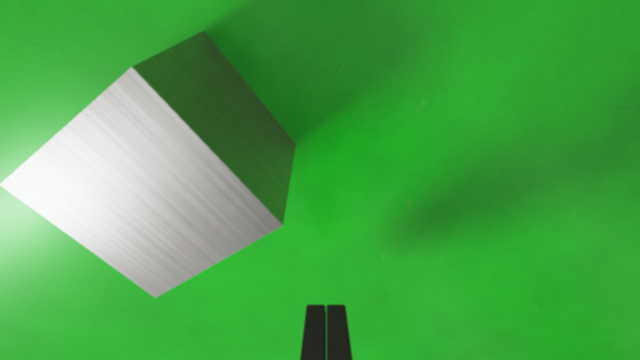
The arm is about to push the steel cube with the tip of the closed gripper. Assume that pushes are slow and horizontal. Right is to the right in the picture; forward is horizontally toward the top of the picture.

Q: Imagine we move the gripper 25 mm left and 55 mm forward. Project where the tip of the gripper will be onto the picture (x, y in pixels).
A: (241, 198)

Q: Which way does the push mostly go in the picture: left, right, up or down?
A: up

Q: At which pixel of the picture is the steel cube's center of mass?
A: (180, 160)

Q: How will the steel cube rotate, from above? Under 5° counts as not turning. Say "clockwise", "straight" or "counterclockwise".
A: counterclockwise

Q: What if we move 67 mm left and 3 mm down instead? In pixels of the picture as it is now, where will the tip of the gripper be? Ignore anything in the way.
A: (147, 313)
